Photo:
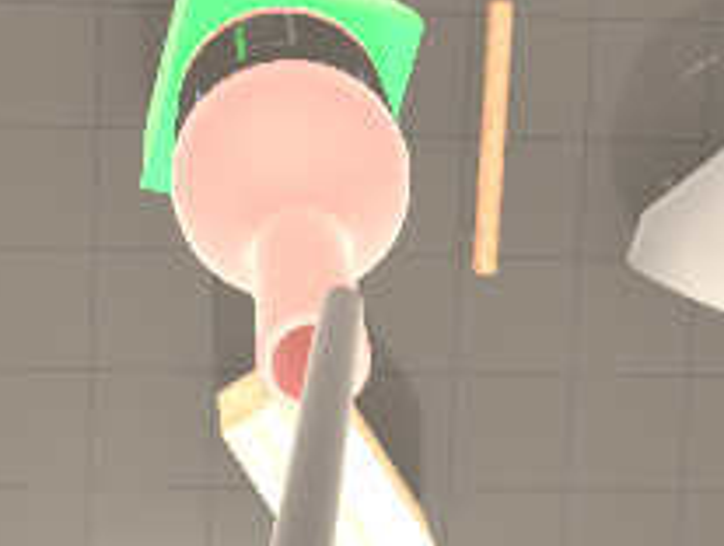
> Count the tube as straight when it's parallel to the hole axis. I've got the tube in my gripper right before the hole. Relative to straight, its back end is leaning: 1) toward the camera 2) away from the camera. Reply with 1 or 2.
1
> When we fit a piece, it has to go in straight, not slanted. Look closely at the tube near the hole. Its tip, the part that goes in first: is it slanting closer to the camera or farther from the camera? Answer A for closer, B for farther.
B
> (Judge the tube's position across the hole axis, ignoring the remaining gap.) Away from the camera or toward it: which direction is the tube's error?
Toward the camera.
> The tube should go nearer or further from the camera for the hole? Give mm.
Further, 6.6 mm.
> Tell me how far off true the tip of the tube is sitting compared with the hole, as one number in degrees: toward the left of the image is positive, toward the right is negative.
-7°
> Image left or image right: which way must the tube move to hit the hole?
Image left
